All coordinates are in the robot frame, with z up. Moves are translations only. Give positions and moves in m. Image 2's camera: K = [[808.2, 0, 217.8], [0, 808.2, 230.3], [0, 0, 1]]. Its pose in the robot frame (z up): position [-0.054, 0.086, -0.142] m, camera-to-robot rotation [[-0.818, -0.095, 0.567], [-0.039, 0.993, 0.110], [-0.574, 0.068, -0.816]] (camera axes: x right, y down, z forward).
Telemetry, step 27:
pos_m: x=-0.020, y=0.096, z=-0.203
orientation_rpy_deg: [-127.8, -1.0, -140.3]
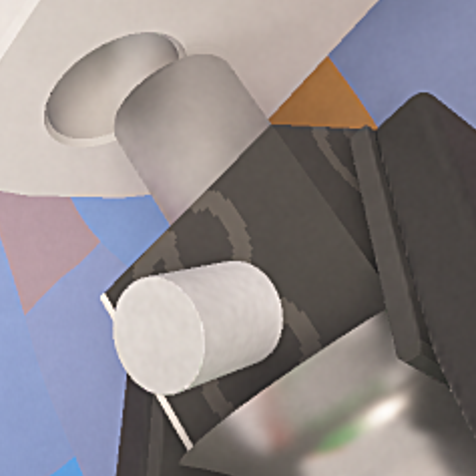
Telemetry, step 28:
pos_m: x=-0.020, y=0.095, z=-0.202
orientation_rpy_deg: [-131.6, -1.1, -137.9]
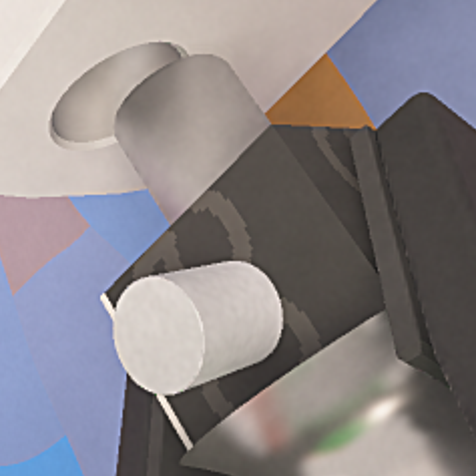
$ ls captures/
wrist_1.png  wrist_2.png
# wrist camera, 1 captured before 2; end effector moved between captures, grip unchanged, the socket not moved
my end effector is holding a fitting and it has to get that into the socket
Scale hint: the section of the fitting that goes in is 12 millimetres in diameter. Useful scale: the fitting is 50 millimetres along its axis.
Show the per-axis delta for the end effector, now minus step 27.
x=0.000, y=-0.001, z=0.001
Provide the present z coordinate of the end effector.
-0.202
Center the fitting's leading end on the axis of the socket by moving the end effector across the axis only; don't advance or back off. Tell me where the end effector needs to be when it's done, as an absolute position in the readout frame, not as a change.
x=-0.019, y=0.095, z=-0.196
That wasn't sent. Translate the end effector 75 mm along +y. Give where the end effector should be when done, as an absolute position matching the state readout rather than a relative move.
x=-0.020, y=0.170, z=-0.202
